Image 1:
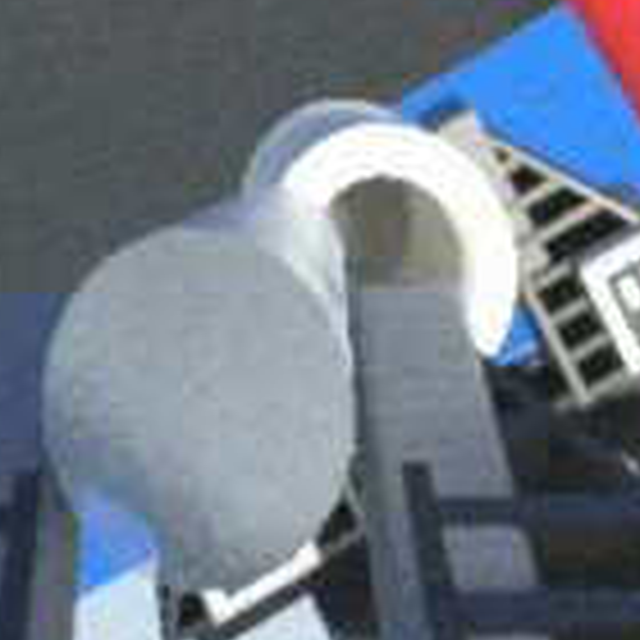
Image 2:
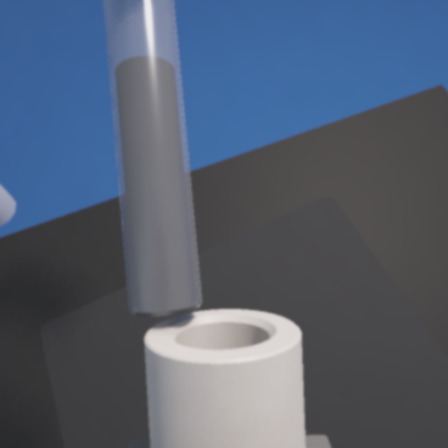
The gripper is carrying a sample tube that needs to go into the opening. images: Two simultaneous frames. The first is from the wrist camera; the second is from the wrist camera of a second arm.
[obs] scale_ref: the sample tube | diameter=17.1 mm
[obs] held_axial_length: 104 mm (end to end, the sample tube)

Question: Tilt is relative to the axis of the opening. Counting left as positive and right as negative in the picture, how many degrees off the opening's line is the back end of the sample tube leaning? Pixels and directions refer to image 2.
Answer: 2°
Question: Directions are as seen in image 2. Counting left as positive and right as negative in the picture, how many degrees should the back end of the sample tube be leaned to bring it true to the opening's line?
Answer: -2°
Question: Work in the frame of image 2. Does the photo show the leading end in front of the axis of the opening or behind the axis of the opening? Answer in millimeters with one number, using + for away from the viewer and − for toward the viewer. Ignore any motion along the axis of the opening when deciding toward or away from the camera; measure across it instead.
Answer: +8.1
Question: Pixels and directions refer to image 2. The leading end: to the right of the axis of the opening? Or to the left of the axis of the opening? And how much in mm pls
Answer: 12.2 mm left
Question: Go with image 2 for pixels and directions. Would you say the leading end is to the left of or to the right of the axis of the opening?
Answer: left
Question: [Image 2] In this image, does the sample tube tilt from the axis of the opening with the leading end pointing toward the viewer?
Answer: yes
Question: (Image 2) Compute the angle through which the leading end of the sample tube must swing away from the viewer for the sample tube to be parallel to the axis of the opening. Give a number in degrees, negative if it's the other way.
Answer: +6
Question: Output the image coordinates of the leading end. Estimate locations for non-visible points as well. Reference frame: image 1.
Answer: [275, 259]
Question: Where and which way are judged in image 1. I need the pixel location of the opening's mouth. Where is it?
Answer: [387, 260]
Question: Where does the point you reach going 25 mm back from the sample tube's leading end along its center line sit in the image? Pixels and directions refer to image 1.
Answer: [266, 276]
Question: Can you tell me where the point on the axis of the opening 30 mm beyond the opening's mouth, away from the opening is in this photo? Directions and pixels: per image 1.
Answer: [424, 302]
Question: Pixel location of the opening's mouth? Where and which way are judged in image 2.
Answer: [221, 329]
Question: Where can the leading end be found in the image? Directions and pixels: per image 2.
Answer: [166, 309]
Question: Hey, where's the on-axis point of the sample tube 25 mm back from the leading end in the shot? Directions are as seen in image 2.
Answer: [157, 205]
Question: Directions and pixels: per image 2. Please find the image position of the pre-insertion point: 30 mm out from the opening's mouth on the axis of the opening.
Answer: [215, 189]
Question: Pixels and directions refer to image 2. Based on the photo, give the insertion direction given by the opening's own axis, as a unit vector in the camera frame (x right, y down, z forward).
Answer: [0.05, 1.00, 0.04]
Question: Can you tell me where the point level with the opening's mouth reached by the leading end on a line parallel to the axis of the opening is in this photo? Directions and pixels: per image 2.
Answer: [167, 321]
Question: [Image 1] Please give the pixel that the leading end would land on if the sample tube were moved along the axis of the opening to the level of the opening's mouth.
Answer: [274, 255]
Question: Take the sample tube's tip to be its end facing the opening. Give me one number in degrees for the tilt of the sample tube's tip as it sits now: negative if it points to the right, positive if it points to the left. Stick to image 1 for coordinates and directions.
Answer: -5°
